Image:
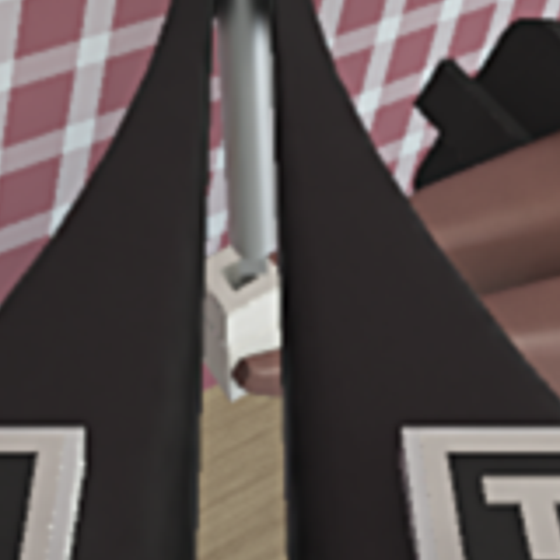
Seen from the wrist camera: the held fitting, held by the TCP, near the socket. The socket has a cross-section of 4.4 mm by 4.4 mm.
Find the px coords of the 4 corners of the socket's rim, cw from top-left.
[218, 270], [243, 256], [259, 278], [234, 292]

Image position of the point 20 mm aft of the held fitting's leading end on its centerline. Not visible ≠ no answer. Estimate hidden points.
[249, 171]

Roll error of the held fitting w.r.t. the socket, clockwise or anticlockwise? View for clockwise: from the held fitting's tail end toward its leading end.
clockwise

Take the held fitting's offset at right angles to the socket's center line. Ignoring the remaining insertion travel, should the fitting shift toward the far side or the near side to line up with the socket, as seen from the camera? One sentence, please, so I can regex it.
It should shift toward the far side.

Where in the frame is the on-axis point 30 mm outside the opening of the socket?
[235, 143]

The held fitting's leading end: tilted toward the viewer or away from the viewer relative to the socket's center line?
toward

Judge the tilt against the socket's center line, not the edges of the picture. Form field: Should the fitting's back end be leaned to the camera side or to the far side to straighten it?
The back end should be leaned 2° to the camera side.

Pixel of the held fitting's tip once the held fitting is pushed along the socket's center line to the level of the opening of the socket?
[254, 296]

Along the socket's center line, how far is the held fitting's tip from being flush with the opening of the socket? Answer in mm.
8.0 mm

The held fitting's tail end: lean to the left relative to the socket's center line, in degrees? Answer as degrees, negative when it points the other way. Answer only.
1

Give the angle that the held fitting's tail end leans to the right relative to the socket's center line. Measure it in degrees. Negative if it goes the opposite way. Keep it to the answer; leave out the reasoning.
-1

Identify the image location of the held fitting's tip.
[253, 263]

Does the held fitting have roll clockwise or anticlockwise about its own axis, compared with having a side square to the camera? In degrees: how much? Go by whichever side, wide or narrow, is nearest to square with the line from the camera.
Can't tell exactly from this view: probably between 11° clockwise and 24° anticlockwise. I'd look again from closer, or from another side.

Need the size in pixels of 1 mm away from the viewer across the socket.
5.9

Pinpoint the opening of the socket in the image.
[239, 274]
